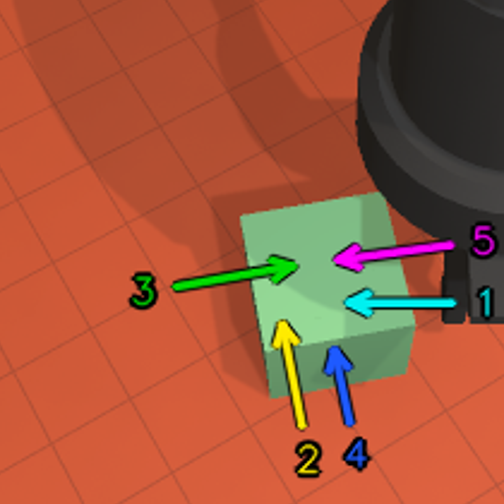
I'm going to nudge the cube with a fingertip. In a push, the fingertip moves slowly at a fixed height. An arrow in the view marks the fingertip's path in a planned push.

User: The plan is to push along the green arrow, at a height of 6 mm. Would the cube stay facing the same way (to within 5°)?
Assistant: No

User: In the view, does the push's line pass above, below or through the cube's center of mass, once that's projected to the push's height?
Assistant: Above it

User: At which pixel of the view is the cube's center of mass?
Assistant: (325, 297)

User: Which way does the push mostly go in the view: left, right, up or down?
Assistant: right

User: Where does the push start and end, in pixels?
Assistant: From (176, 286) to (292, 266)
